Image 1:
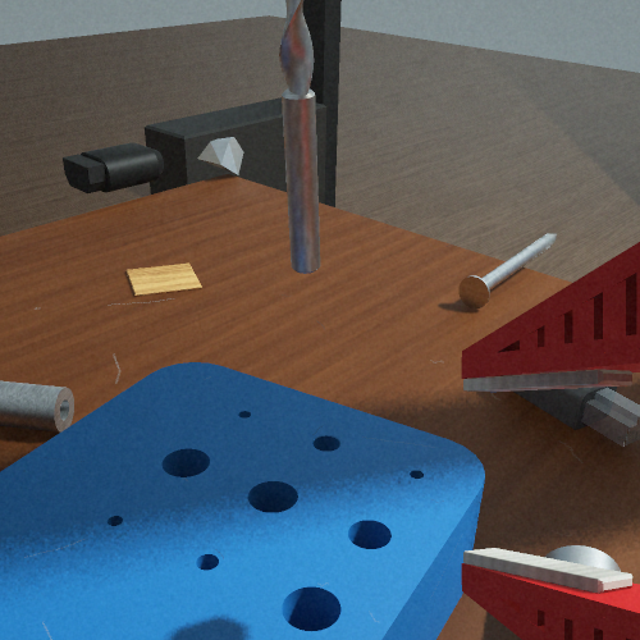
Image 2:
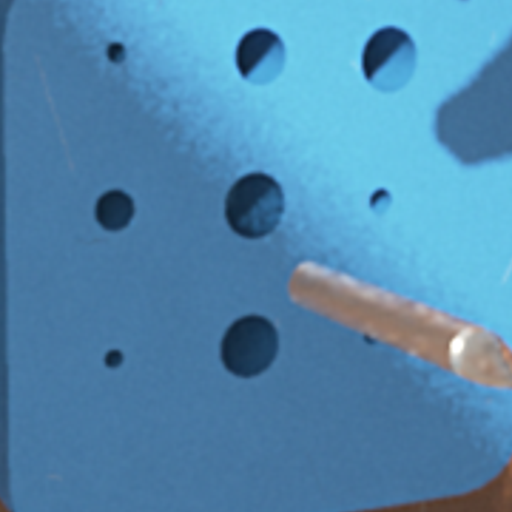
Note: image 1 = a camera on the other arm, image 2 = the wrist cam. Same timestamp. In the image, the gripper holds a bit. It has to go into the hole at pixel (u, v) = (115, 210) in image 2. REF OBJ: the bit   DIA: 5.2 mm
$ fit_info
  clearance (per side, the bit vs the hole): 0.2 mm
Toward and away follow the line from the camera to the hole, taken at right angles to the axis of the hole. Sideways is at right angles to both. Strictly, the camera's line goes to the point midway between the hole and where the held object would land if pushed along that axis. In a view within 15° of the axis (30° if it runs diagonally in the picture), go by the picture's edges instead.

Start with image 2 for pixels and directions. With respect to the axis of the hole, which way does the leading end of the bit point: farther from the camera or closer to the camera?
Closer
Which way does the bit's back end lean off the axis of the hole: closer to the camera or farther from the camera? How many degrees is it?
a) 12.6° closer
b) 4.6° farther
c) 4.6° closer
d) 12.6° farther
b
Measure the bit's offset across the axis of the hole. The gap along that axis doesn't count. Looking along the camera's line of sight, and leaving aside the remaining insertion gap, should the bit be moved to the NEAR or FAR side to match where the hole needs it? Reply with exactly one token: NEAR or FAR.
NEAR
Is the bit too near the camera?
No
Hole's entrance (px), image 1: (326, 443)
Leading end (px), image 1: (305, 268)
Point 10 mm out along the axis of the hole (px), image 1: (327, 403)
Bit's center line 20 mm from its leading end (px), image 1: (301, 155)
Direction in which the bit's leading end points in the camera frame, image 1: [0.02, 0.79, 0.61]
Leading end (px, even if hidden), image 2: (305, 283)
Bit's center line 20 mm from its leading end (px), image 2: (412, 327)
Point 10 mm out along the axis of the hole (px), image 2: (141, 224)
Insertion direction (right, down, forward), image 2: [-0.49, -0.26, 0.83]
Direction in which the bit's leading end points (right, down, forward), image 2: [-0.56, -0.26, 0.79]
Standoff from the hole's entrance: 41.8 mm
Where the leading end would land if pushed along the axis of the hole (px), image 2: (166, 217)
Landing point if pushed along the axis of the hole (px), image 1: (303, 458)
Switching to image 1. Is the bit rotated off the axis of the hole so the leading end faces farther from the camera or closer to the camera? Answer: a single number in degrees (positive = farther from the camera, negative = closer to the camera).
4.1
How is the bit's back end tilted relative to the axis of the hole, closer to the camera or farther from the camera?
Closer
